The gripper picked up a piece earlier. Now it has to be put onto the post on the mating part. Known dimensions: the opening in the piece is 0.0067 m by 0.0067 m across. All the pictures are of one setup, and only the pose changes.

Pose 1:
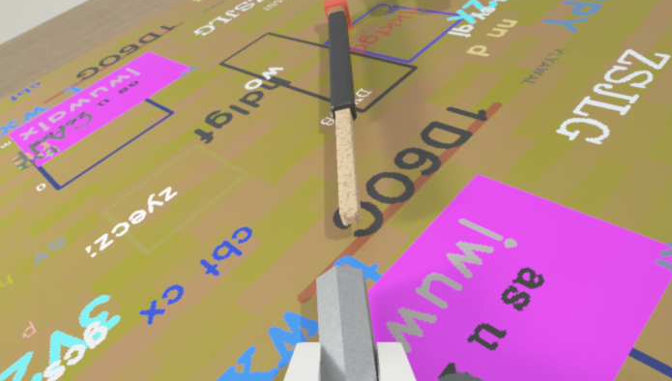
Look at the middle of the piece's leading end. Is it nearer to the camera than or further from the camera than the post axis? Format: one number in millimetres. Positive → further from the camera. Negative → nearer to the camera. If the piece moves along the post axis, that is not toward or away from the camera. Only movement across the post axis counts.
0.7

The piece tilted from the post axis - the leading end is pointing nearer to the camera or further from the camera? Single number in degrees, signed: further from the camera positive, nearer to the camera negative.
0
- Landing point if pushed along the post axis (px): [339, 222]

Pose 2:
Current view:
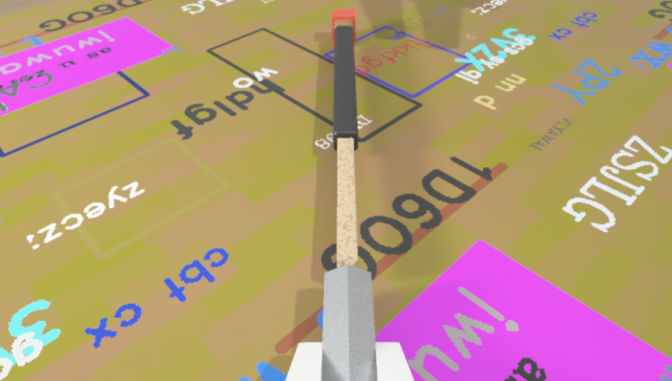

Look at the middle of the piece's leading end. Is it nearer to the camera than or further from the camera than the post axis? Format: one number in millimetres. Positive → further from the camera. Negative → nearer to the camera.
0.0

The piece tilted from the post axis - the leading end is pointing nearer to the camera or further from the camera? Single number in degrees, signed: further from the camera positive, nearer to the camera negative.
0
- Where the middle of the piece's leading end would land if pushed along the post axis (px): [347, 269]

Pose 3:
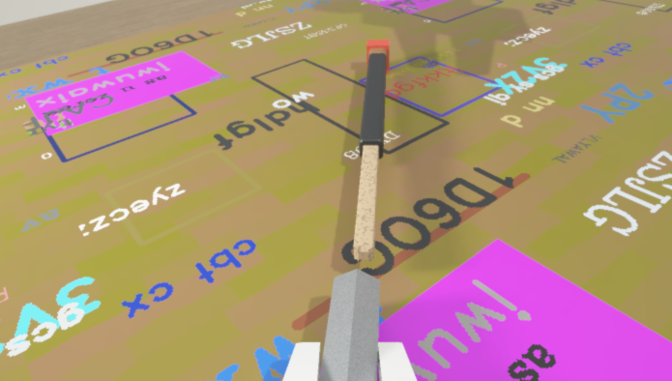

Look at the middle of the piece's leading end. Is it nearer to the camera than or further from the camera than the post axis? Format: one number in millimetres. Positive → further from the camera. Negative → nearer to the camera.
1.2

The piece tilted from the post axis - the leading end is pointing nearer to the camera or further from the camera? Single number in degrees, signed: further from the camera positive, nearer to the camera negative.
2
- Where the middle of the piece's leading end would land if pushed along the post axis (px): [359, 258]

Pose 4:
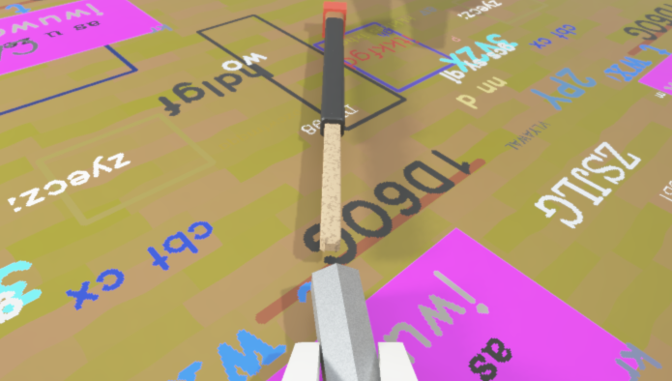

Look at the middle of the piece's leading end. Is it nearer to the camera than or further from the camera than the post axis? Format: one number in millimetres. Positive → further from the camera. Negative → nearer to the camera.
0.1

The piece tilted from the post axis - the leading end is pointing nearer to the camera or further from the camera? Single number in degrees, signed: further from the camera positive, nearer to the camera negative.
-3
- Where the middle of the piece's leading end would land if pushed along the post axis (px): [334, 247]

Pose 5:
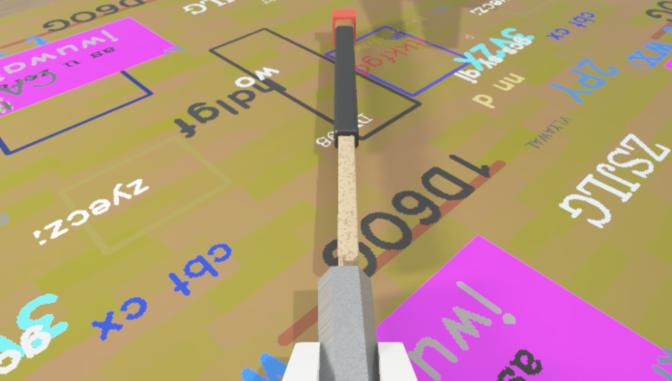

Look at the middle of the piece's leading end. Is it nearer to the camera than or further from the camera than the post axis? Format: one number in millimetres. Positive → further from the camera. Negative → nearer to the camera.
-1.8

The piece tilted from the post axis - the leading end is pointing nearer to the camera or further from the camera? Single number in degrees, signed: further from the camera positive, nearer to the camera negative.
-1
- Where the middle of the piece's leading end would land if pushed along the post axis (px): [344, 260]

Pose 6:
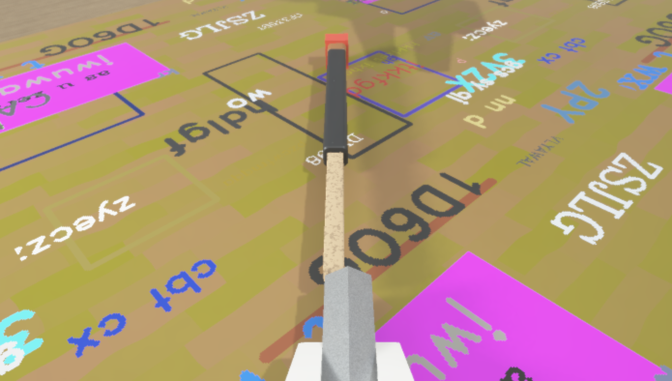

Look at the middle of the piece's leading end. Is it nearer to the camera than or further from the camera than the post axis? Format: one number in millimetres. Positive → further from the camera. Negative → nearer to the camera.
0.2

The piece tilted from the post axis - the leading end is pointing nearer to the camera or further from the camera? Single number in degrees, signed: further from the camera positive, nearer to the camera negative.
0
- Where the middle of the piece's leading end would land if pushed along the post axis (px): [348, 279]

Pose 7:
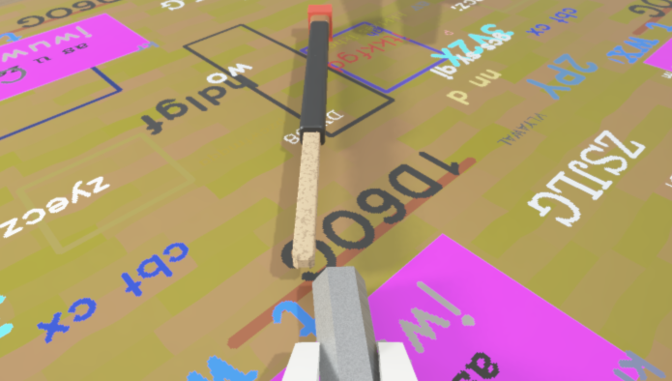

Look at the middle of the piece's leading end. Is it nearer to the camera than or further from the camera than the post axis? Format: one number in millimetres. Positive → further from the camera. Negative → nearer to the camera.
2.5

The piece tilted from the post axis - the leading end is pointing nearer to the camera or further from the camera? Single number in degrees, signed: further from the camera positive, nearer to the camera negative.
1
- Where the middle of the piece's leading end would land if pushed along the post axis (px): [338, 270]

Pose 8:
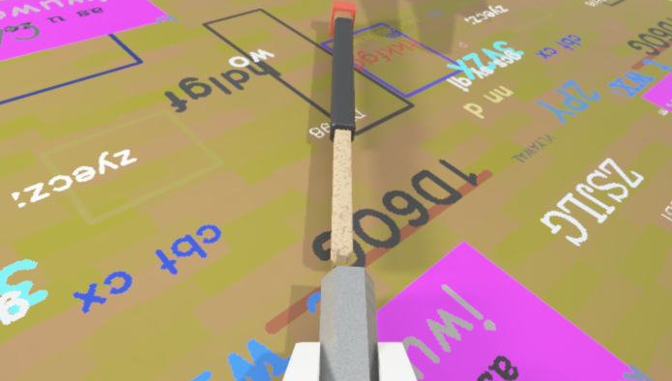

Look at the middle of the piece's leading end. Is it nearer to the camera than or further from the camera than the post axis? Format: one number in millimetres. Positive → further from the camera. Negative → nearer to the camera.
-1.5

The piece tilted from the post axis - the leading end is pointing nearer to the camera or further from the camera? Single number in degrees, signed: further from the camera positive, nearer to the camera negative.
1
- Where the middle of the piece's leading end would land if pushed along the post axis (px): [347, 255]
